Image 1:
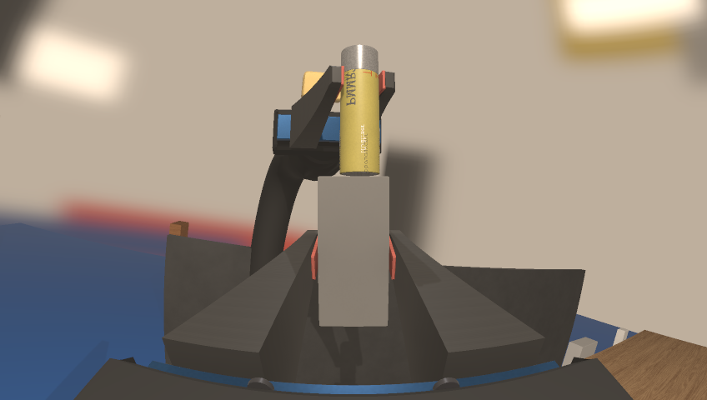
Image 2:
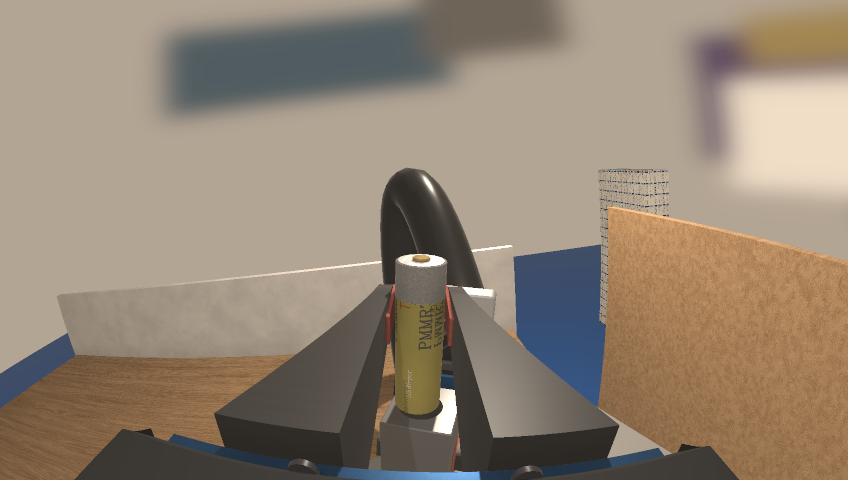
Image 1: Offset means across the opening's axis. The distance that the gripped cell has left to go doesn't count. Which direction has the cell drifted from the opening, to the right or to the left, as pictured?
It has drifted to the right.
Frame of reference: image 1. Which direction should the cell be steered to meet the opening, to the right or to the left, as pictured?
It should be steered to the left.
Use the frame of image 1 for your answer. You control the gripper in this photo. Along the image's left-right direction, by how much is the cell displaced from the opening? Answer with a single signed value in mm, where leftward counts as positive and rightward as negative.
-1.5 mm
